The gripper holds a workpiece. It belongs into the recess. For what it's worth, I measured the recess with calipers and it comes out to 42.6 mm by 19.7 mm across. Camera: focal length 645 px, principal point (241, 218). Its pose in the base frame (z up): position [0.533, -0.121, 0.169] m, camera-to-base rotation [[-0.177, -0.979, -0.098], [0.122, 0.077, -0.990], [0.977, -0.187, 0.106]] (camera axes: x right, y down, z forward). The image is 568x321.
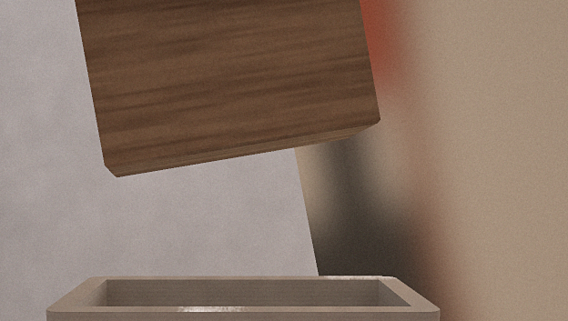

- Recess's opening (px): (242, 291)
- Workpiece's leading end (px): (239, 152)
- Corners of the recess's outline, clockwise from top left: (74, 306), (106, 279), (378, 279), (411, 306)
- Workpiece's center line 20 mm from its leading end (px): (216, 25)
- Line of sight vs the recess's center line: 79 degrees
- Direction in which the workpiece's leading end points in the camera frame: [0.18, 0.98, 0.00]
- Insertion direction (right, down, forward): [0.00, 1.00, 0.08]
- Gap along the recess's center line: 19.9 mm
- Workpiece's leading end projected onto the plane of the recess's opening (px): (239, 279)
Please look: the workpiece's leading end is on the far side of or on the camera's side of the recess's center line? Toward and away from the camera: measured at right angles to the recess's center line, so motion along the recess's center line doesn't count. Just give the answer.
Far side
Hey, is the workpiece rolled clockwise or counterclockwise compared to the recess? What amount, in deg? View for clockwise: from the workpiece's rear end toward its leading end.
Counterclockwise, 7 degrees
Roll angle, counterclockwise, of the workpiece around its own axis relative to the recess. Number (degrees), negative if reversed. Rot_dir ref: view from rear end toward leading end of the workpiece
7
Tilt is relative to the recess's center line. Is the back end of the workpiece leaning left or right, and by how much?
Left, 10°
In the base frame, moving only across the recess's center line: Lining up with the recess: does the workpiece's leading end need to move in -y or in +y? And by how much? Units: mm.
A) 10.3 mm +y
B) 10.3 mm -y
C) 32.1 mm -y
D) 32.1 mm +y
A
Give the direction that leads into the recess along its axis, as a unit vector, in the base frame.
[-0.98, 0.00, -0.18]
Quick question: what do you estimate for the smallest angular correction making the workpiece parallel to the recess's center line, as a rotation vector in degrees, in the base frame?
[-1, -10, 5]
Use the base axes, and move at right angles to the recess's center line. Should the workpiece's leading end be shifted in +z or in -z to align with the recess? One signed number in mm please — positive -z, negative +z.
0.8
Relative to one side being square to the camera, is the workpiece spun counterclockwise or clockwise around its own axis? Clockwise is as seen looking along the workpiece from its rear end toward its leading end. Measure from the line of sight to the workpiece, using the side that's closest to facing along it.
Counterclockwise
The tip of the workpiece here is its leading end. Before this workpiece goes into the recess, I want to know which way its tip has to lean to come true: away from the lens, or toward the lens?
Away from the lens
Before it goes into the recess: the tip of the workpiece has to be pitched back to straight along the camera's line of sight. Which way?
Away from the lens
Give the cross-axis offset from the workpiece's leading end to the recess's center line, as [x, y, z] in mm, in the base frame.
[0.1, 10.3, -0.8]
